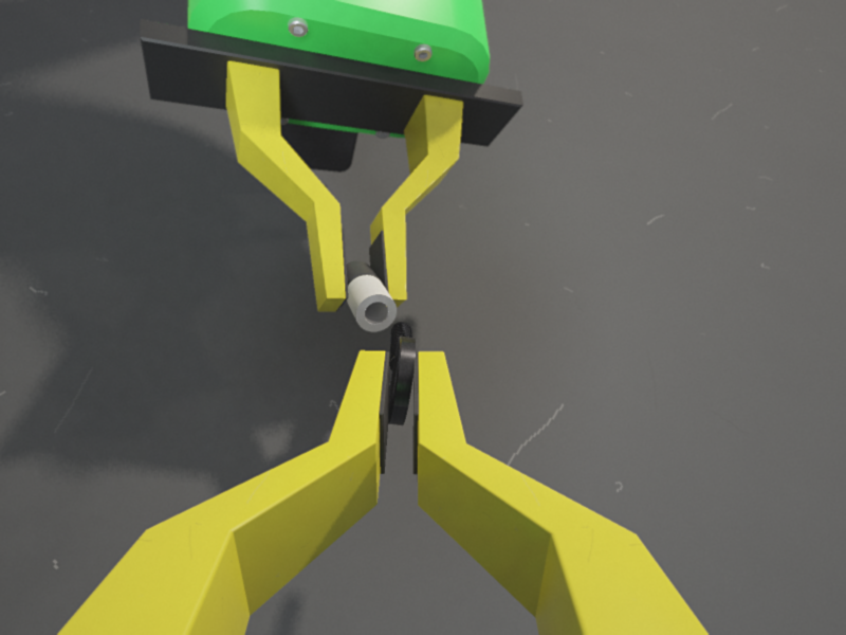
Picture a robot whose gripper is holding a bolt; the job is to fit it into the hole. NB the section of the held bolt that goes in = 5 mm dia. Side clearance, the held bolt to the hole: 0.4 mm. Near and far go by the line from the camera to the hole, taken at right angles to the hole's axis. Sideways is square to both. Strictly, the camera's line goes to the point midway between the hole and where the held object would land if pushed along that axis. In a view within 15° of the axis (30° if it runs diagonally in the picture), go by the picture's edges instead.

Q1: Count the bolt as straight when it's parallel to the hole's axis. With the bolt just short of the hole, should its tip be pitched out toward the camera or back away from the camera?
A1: Out toward the camera
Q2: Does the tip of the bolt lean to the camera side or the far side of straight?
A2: It leans to the far side, by 9.8°.
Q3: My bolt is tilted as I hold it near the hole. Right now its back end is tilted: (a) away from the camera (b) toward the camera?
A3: b
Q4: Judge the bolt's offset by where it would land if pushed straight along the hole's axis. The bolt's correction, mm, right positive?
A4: -2.9 mm
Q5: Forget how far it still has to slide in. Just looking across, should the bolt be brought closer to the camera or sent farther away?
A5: closer
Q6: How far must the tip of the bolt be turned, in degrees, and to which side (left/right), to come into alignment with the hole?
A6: 14.9 degrees, left
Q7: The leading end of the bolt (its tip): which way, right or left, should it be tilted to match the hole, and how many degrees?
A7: Left, 14.9°
